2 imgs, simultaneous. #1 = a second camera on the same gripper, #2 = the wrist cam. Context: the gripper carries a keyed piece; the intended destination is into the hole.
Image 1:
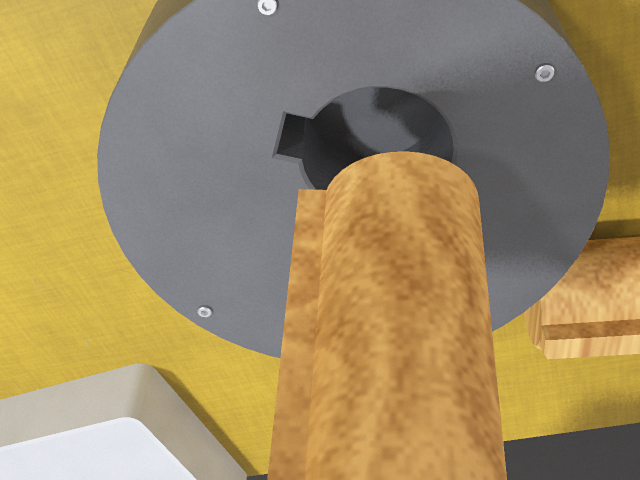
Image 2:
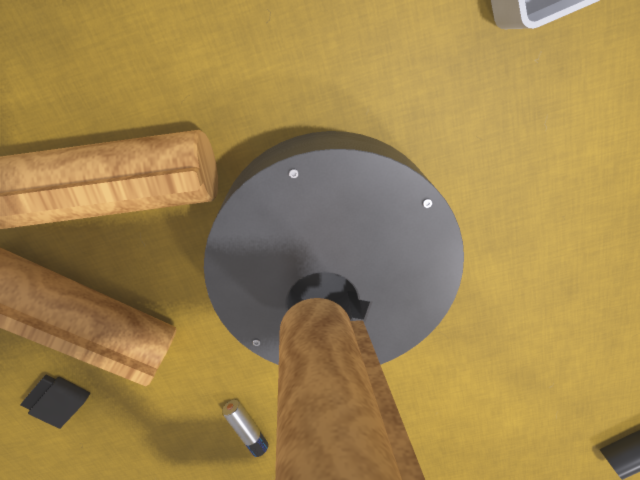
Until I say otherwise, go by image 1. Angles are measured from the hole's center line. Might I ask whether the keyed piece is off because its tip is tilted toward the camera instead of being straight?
Yes

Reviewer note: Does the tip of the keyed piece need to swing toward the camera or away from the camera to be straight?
The tip needs to swing 10° away from the camera.

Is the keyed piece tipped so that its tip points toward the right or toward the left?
Its tip points toward the right.

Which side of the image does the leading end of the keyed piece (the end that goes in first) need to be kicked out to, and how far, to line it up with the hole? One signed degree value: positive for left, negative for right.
4°

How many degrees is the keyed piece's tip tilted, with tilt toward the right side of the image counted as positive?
4°

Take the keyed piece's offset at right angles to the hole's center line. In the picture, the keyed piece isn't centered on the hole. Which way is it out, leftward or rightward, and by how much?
Rightward, 4.7 mm

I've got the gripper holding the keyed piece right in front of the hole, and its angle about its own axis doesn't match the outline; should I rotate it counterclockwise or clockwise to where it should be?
Rotate it 14° clockwise.

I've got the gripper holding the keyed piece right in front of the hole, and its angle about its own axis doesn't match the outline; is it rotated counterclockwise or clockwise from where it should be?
It's rotated 14° counterclockwise from where it should be.

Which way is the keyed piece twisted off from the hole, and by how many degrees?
Counterclockwise, 14°
